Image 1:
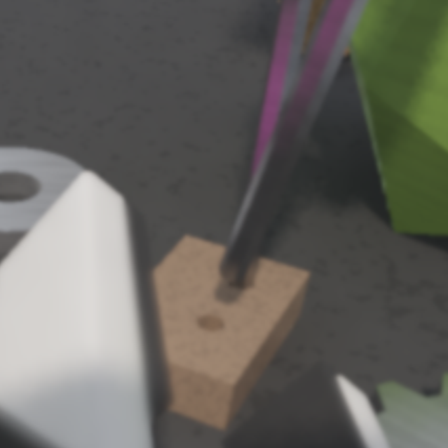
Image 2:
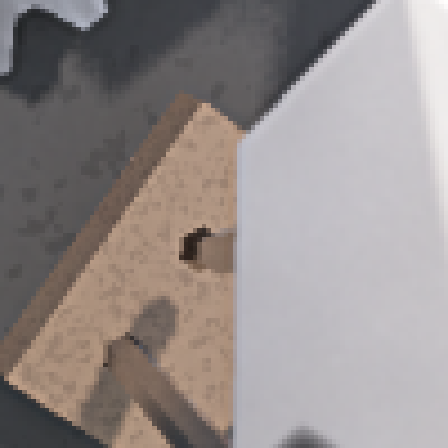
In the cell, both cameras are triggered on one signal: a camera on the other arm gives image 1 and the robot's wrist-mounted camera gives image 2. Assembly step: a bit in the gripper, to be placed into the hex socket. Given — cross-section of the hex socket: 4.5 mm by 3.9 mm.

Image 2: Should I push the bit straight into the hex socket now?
Not yet. Swing the bit's rear end 5° to the right and 14° toward the bottom of the picture, pivoting on its tip. Shift the bit 1.1 mm to the right and 1.8 mm toward the bottom of the picture. Then slide it straight in.
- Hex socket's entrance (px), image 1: (210, 322)
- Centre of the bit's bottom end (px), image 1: (231, 273)
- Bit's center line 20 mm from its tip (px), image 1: (277, 162)
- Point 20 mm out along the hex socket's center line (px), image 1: (230, 203)
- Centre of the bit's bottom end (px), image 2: (218, 252)
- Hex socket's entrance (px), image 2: (200, 249)
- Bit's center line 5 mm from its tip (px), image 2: (230, 250)
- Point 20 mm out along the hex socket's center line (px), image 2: (265, 297)
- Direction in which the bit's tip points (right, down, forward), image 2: [-0.15, 0.02, 0.99]
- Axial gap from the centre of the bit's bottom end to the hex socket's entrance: 9.9 mm
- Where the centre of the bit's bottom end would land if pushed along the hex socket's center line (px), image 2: (189, 231)
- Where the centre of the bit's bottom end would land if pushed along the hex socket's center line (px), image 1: (220, 329)

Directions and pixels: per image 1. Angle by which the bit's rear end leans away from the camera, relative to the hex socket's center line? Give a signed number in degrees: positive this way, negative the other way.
-12

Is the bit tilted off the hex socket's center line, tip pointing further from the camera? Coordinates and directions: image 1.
Yes
